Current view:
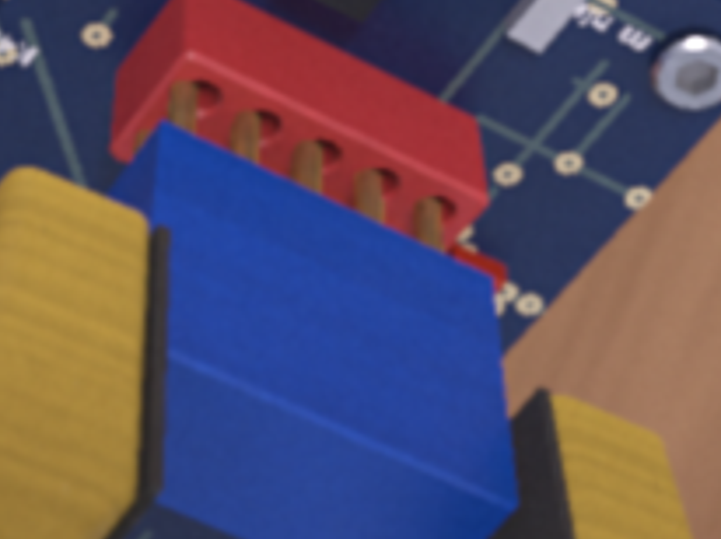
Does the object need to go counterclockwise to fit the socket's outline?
No
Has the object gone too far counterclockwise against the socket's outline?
Yes
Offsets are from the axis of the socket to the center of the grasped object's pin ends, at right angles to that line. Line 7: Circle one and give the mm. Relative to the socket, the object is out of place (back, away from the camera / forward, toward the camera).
Forward, toward the camera, 1.0 mm
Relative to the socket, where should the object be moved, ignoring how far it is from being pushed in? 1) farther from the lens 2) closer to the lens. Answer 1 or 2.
1
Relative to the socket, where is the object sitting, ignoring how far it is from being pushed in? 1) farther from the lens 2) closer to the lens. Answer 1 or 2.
2
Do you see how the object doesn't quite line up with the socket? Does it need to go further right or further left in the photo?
It needs to go further right.
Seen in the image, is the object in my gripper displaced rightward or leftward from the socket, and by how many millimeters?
Leftward, 0.9 mm
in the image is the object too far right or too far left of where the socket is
too far left
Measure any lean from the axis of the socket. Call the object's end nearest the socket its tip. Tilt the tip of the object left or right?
Left
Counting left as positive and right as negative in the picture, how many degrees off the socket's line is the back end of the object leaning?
1.5°
